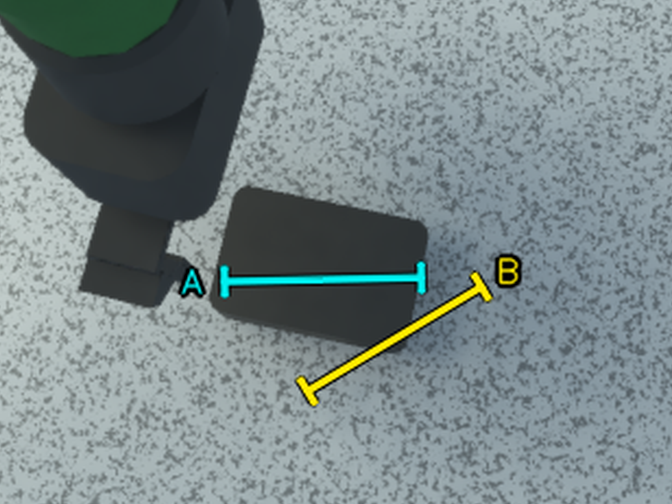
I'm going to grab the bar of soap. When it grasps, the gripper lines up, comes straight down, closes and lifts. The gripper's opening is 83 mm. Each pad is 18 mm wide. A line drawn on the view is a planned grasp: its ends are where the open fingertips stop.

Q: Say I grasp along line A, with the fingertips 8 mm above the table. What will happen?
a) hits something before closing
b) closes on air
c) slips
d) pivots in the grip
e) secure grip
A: a
